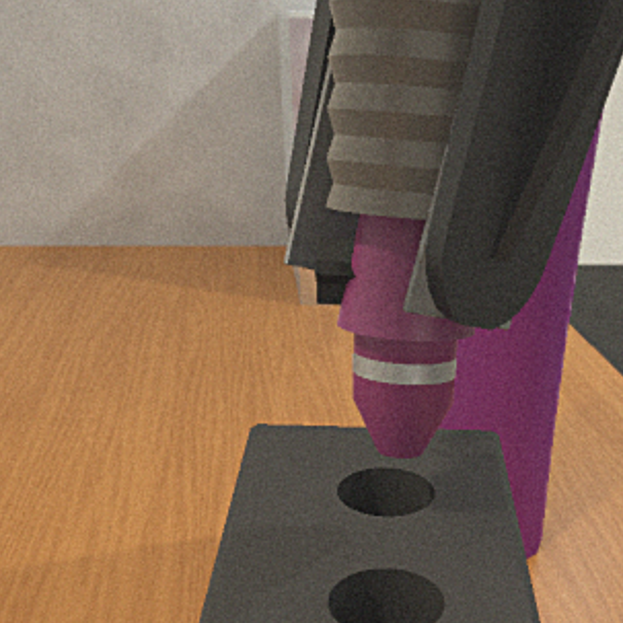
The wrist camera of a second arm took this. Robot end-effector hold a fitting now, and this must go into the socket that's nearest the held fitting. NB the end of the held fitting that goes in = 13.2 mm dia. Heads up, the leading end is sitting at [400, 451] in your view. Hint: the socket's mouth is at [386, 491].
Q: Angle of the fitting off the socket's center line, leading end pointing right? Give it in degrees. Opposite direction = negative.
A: -1.0

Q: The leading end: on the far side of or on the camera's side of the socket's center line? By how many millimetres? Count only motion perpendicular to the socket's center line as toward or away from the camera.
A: 5.4 mm to the camera's side

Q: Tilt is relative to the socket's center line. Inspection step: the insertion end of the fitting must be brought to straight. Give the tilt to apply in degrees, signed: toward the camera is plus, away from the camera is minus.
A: -9.9°

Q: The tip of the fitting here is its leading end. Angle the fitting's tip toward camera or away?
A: away
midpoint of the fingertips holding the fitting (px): [398, 297]
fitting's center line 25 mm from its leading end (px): [410, 256]
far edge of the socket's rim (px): [387, 467]
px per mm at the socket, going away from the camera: 3.5
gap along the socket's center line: 9.3 mm
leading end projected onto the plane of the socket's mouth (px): [398, 510]
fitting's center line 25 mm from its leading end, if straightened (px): [406, 263]
